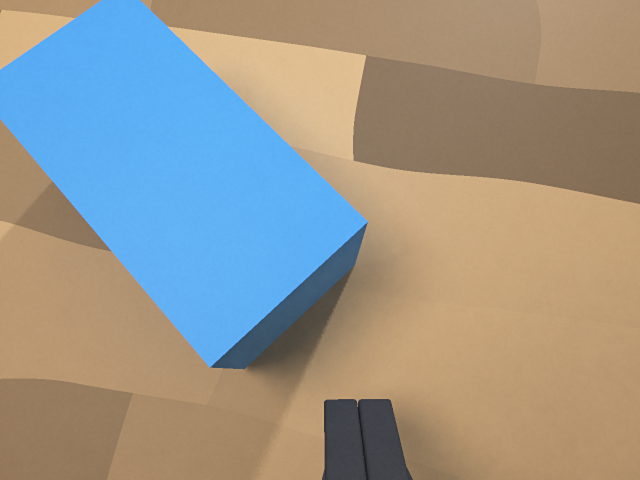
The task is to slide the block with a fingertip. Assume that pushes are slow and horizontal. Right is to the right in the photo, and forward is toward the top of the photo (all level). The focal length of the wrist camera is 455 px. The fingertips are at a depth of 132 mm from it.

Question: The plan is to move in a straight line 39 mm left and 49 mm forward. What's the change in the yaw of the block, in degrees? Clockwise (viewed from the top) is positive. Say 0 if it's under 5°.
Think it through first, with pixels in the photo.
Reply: The push goes from [357, 409] to [231, 245].
In the photo, it goes mostly up.
The center of mass is at [187, 187].
The push's line passes through the center of mass.
Pushing up, through the center of mass, slides it with almost no turn.
Answer: 0

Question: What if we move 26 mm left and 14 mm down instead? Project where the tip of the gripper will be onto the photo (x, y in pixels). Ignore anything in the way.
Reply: [271, 406]

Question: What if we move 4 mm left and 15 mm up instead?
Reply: [345, 414]
